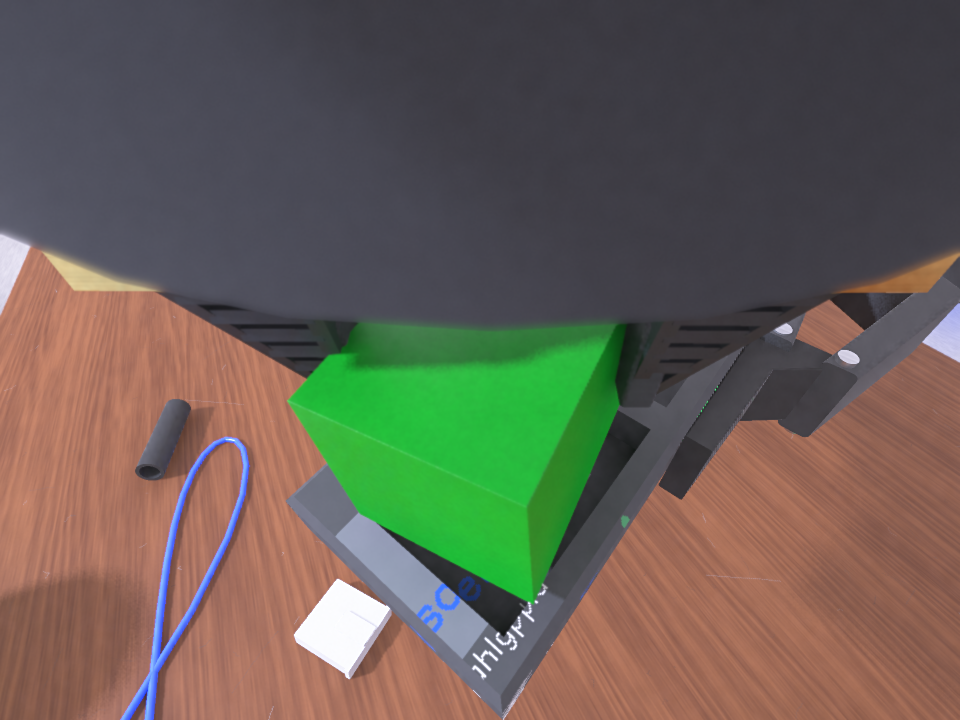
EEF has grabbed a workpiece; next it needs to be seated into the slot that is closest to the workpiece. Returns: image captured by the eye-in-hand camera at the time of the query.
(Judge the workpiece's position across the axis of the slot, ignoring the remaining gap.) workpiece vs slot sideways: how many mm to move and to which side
0.8 mm, right

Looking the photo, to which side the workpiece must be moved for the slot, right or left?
Right

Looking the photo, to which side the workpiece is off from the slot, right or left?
Left

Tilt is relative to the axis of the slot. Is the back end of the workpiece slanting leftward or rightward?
It slants leftward.

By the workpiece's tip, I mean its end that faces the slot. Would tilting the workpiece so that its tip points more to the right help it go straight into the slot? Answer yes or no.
no

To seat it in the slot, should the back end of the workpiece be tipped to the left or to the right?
right

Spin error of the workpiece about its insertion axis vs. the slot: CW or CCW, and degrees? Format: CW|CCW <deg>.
CCW 12

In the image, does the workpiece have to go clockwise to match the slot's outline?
Yes.

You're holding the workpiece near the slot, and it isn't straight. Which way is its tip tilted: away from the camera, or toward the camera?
toward

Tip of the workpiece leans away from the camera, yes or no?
No

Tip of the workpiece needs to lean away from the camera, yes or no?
Yes

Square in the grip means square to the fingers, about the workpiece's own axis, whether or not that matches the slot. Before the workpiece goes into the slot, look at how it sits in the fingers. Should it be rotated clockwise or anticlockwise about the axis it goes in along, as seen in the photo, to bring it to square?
It should be rotated anticlockwise.

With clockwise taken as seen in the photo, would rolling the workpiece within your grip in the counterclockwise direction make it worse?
No

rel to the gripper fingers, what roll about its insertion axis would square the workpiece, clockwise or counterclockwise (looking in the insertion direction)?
counterclockwise

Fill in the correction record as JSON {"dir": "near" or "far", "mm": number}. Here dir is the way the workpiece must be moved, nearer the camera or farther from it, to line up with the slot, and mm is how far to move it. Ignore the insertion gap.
{"dir": "near", "mm": 0.7}
